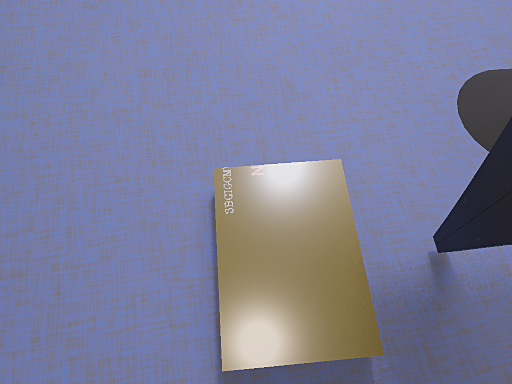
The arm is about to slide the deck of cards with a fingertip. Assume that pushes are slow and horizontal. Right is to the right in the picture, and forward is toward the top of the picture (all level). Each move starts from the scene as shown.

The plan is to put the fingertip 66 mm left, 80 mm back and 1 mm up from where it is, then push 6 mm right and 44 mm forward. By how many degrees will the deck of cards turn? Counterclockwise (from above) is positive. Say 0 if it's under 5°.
6

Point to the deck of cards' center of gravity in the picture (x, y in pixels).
(287, 256)

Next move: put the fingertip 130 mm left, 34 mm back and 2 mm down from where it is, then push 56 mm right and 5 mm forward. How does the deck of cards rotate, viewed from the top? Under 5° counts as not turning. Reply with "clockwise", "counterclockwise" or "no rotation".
counterclockwise

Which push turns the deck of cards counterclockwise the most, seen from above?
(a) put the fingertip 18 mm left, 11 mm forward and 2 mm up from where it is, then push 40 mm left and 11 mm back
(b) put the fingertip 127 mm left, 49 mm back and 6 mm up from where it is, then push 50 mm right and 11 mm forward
(b)

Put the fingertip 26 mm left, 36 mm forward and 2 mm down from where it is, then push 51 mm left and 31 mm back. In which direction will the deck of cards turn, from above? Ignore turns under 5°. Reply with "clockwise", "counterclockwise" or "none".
counterclockwise

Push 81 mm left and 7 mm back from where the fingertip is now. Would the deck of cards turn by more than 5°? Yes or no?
No

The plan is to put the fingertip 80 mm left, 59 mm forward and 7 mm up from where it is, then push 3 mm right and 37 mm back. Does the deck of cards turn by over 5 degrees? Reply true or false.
false

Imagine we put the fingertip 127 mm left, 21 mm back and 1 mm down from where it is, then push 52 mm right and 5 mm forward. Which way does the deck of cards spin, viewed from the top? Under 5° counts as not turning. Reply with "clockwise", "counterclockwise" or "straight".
counterclockwise

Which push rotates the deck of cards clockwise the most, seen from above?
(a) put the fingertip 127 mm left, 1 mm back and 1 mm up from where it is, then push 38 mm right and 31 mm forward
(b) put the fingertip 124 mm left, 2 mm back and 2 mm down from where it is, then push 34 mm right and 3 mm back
(a)
